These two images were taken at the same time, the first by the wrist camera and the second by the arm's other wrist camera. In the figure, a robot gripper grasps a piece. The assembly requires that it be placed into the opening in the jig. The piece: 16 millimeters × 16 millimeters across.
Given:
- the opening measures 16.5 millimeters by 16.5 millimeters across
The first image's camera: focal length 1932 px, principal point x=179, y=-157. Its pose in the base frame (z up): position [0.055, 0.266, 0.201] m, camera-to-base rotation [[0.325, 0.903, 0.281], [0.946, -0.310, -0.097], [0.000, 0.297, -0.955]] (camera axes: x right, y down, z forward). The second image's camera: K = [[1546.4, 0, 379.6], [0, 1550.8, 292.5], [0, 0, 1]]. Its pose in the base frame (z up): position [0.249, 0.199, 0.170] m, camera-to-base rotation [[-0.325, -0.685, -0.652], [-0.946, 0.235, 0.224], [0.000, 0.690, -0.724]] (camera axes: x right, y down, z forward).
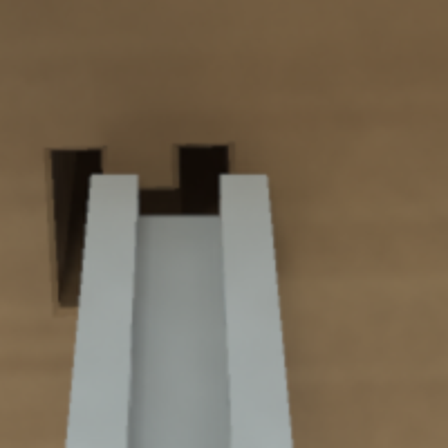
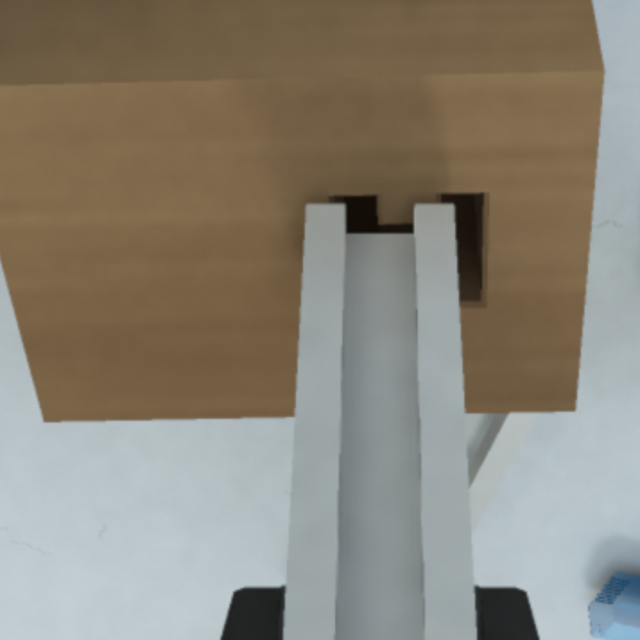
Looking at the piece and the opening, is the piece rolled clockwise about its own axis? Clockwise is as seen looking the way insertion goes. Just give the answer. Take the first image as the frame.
yes
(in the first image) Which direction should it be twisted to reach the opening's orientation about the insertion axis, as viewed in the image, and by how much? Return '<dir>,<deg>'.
counterclockwise,1.7
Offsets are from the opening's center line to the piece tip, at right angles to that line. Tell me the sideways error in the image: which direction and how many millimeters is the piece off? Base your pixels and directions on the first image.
Right, 3 mm
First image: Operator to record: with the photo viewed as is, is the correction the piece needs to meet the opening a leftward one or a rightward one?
Leftward
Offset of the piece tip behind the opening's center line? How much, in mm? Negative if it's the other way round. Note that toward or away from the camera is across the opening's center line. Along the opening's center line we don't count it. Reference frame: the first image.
1
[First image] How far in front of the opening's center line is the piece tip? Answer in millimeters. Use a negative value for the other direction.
-1
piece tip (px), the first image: x=179, y=252
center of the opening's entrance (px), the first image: x=142, y=230
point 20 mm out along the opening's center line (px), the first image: x=138, y=348
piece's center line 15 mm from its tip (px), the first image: x=179, y=340
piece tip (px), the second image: x=380, y=259
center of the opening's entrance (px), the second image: x=410, y=253
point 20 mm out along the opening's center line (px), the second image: x=412, y=383
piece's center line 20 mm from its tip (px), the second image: x=380, y=391
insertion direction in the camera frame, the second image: [0.00, -0.69, 0.72]
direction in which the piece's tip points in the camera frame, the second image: [0.00, -0.69, 0.72]
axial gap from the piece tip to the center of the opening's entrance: 2 mm
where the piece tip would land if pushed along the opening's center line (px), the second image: x=380, y=246
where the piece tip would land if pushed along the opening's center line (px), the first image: x=179, y=241
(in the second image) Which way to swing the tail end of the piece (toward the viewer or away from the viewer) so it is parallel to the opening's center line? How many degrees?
0.0°
